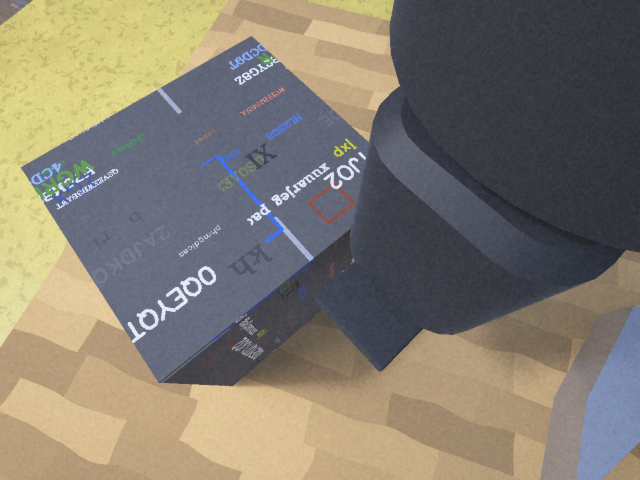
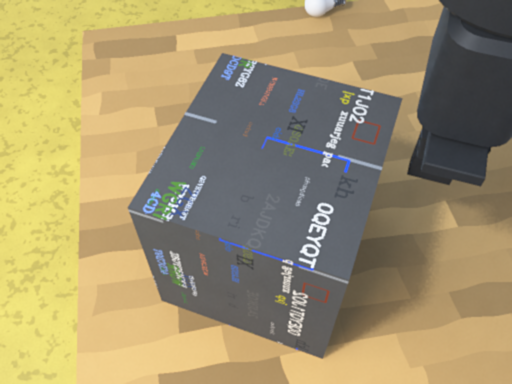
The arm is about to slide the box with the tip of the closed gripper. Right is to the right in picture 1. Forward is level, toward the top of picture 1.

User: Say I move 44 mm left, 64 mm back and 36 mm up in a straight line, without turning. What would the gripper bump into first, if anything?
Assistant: Nothing
